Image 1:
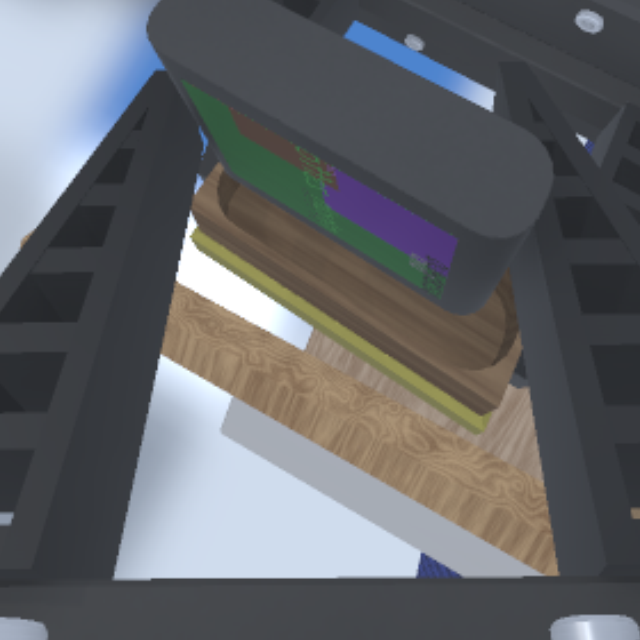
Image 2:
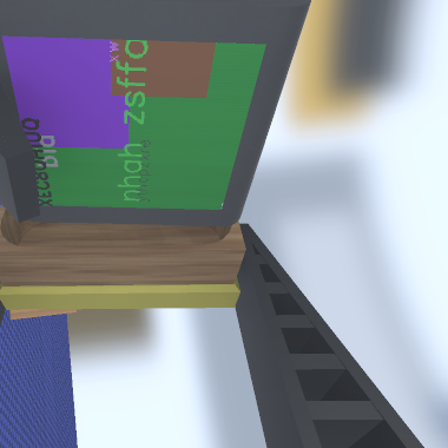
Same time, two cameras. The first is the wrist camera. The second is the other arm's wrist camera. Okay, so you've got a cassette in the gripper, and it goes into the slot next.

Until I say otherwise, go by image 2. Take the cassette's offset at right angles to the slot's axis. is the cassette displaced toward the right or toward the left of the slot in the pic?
toward the right
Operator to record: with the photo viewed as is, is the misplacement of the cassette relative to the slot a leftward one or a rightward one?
Rightward
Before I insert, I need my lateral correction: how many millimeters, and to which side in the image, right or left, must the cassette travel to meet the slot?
3.4 mm, left
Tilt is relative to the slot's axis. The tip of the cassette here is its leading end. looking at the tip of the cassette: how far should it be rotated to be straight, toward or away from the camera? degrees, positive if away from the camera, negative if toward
+3°
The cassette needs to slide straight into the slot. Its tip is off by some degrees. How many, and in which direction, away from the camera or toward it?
3 degrees, toward the camera.
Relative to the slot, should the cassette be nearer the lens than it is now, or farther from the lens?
Farther
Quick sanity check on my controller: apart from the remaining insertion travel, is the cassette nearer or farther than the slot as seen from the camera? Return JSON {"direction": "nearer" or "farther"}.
{"direction": "nearer"}
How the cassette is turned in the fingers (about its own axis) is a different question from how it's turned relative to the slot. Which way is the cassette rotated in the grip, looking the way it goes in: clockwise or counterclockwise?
clockwise
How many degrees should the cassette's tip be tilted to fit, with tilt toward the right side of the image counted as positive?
3°
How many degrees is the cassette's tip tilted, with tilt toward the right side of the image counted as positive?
-3°
